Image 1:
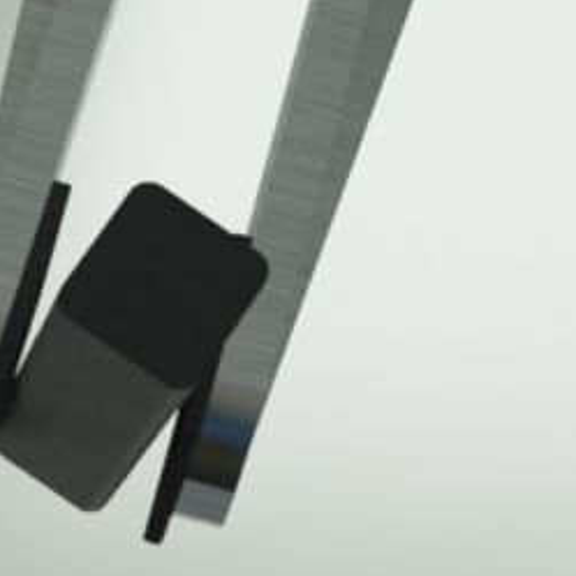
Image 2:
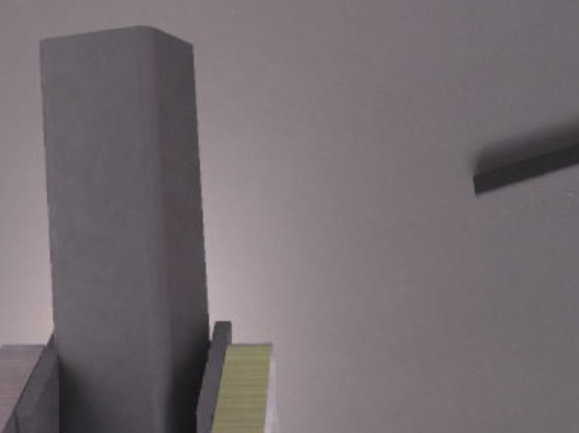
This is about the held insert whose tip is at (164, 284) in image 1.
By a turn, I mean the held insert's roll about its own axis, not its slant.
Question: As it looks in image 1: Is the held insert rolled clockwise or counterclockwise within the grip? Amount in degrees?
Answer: Clockwise, 18°
